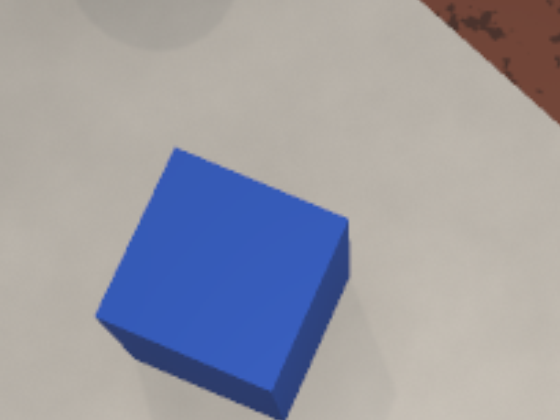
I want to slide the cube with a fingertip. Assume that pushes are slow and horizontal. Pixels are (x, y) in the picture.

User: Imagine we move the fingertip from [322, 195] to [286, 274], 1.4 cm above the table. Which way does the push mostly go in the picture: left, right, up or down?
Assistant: down

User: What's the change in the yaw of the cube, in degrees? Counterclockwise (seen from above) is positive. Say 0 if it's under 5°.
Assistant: -24
